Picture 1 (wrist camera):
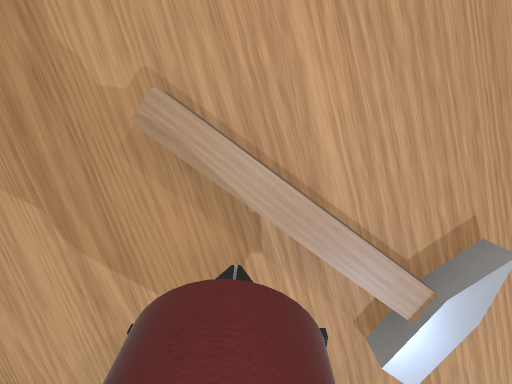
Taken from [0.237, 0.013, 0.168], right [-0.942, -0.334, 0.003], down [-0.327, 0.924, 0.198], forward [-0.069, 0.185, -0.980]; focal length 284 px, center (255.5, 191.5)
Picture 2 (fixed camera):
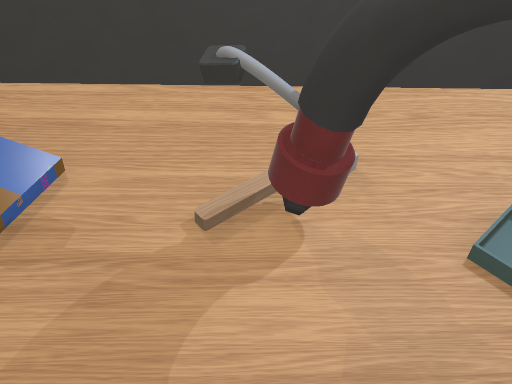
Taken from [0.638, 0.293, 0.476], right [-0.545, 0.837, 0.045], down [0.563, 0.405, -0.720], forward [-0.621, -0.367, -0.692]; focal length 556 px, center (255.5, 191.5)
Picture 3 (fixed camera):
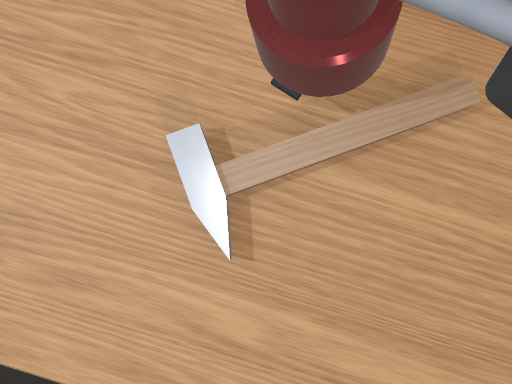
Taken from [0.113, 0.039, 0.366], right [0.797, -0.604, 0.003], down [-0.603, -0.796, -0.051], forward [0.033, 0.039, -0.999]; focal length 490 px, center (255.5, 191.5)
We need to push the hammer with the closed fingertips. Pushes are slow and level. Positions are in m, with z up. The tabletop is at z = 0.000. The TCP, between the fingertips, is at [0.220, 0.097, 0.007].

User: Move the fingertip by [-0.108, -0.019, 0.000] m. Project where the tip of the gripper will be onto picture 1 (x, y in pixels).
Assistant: [408, 302]

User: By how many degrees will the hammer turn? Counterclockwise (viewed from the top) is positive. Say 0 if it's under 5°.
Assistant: -11

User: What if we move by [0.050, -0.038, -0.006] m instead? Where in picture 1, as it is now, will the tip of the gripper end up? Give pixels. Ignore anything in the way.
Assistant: [178, 190]
